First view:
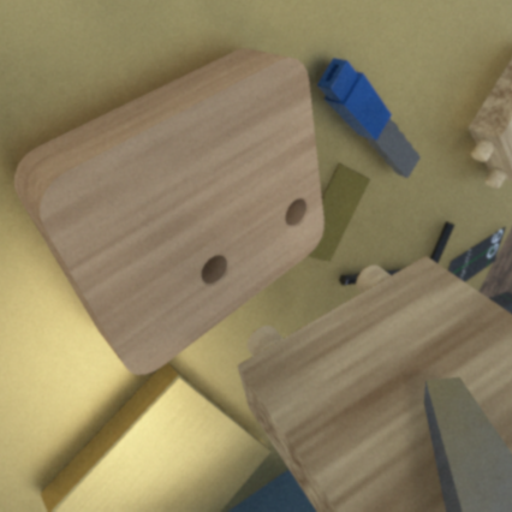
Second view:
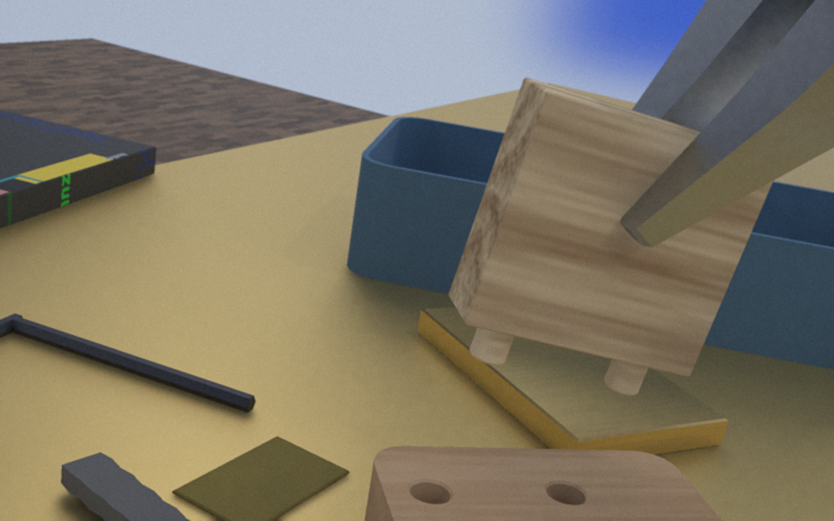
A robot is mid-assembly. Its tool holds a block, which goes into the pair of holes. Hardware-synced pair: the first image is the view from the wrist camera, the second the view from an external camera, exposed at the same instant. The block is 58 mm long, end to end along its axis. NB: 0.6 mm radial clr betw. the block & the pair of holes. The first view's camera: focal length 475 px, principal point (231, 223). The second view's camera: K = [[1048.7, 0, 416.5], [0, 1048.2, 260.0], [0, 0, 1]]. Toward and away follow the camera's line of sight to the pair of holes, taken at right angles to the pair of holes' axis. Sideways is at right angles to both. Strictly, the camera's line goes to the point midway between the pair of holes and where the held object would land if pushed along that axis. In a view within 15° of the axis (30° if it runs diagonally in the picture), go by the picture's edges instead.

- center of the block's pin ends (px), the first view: (315, 305)
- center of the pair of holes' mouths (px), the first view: (258, 240)
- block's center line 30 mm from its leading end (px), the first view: (406, 396)
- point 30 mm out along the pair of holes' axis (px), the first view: (335, 290)
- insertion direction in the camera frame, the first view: [-0.61, -0.39, 0.69]
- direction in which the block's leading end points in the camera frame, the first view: [-0.47, -0.48, 0.74]
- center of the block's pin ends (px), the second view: (554, 373)
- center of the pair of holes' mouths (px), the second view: (499, 491)
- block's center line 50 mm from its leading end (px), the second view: (638, 156)
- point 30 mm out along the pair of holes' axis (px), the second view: (524, 371)
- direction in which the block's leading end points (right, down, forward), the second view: [-0.31, 0.91, 0.27]
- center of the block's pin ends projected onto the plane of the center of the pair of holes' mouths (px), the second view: (528, 492)
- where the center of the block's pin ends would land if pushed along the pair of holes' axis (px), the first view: (240, 253)
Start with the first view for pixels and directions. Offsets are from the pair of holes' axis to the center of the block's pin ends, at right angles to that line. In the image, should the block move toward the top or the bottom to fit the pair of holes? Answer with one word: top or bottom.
top
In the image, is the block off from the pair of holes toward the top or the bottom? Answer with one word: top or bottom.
bottom
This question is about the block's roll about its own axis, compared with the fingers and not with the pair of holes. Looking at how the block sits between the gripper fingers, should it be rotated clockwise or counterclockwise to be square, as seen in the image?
Counterclockwise
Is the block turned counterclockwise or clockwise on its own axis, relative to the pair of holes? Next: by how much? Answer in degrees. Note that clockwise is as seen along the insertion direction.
clockwise, 2 deg
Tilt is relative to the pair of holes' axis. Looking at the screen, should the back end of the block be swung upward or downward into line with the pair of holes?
upward
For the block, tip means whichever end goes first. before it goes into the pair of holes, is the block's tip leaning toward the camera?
no
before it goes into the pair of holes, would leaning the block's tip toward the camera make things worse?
no
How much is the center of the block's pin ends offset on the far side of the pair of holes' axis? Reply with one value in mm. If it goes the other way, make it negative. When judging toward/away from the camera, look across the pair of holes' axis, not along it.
-3.6
